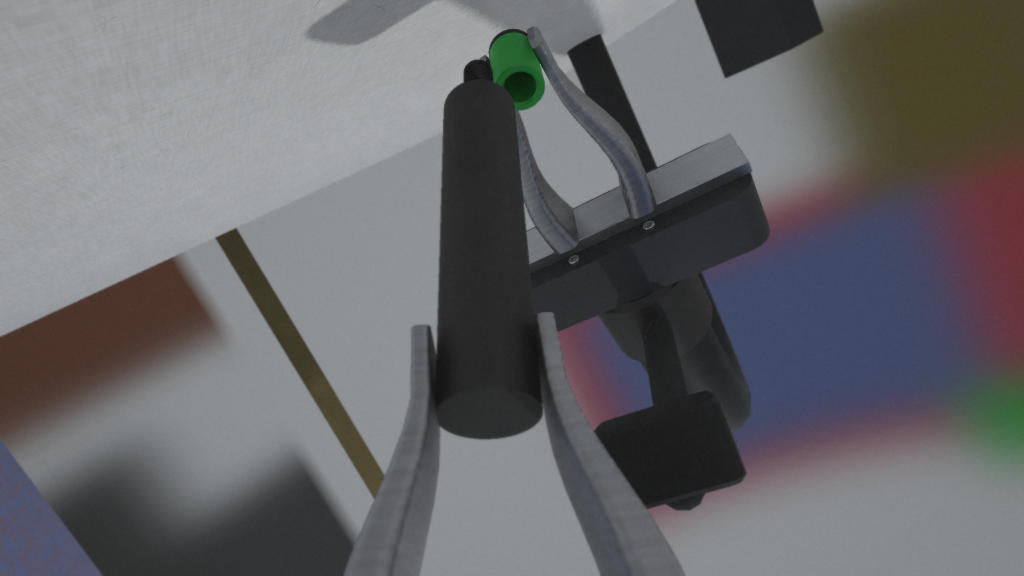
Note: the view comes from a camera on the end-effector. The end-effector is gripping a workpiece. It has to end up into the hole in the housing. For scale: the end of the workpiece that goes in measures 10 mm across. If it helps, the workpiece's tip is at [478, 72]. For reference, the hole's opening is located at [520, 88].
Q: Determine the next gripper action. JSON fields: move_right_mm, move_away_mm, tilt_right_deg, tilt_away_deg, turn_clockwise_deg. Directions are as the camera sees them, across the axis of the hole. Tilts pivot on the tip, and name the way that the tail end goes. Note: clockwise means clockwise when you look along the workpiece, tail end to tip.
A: {"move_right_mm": 12.8, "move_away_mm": 9.0, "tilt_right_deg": 3, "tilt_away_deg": -2, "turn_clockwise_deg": 0}
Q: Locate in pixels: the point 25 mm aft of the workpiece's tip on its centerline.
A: [479, 117]
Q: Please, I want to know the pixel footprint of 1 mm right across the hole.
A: 3.0
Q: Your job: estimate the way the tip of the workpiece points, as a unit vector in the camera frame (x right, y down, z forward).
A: [-0.05, -0.78, 0.63]
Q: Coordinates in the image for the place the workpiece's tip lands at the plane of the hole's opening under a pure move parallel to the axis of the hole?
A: [478, 71]
